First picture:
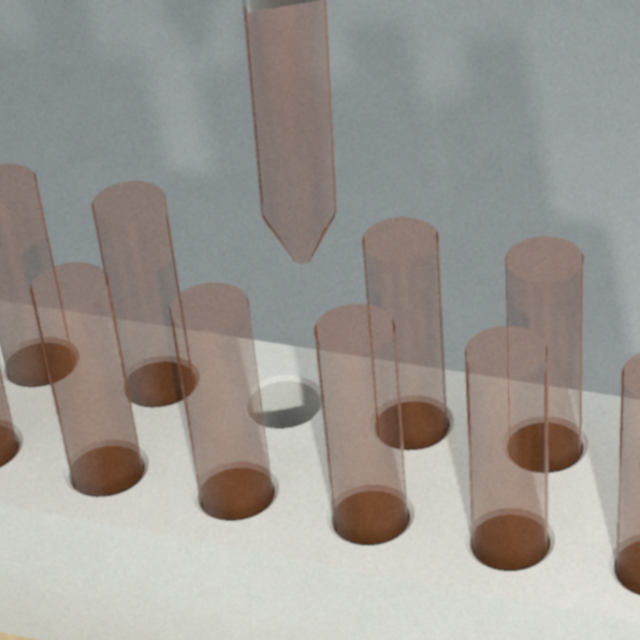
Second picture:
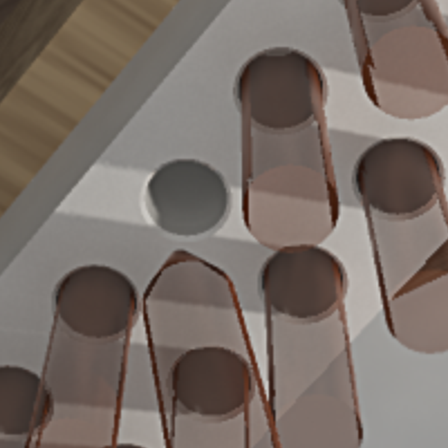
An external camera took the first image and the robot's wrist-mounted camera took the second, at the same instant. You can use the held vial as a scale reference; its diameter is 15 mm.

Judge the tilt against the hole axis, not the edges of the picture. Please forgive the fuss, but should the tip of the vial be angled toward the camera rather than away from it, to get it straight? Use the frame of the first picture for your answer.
Yes
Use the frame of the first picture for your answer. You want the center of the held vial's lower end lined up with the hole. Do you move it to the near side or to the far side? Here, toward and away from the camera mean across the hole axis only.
Near side
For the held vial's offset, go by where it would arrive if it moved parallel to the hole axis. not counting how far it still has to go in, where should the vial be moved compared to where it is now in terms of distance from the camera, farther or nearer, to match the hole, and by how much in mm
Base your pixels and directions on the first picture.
nearer, 1.8 mm
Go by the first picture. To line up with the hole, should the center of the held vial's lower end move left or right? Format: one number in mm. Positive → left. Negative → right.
7.2
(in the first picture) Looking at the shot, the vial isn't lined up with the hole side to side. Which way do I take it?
Left
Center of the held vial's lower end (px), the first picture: (302, 257)
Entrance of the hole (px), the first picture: (283, 401)
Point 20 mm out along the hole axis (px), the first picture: (274, 328)
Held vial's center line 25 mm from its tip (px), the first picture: (295, 165)
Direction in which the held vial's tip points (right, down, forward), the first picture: [0.01, 0.66, 0.75]
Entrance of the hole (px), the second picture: (185, 200)
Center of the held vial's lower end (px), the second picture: (179, 259)
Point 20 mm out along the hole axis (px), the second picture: (182, 252)
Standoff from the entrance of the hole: 35.9 mm
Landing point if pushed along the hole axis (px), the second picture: (186, 165)
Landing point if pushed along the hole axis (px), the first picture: (316, 392)
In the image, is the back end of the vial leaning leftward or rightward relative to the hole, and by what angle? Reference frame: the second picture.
Rightward, 9°
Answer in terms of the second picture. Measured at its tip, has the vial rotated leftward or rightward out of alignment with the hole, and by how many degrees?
Leftward, 9°
